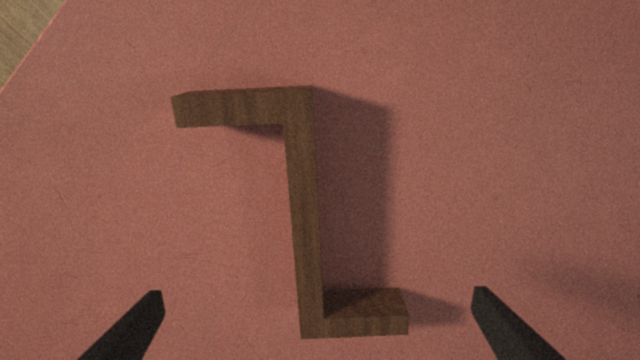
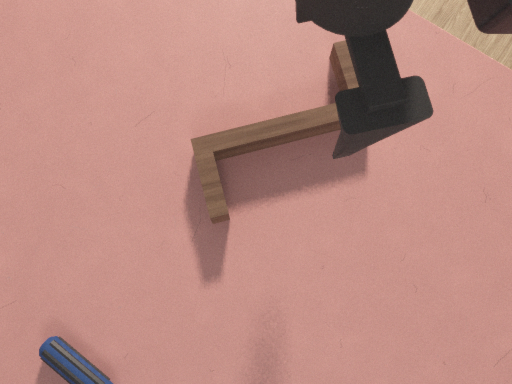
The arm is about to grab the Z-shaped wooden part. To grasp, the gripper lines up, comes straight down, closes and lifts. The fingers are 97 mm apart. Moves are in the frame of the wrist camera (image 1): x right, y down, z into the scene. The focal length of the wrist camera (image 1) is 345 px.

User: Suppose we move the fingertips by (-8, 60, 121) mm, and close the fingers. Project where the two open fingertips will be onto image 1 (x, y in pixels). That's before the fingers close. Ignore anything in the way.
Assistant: (234, 327) and (380, 325)

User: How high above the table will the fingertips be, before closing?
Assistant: 16 mm

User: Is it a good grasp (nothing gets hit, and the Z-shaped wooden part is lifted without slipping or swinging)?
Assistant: No

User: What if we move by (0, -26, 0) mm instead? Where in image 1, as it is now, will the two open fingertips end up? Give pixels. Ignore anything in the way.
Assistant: (163, 218) and (472, 215)

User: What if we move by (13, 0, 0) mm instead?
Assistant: (206, 301) and (514, 297)
